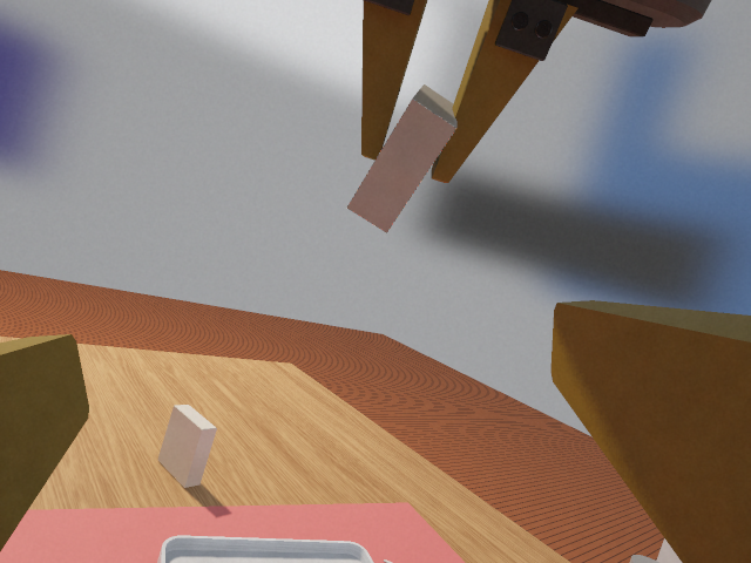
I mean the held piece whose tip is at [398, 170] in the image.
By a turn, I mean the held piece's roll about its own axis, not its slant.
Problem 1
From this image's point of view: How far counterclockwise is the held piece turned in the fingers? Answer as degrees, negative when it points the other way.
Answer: -14
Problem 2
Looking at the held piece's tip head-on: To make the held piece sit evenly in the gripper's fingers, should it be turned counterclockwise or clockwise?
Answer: Counterclockwise
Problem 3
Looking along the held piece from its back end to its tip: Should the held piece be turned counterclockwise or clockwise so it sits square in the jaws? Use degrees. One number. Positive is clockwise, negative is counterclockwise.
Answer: 14
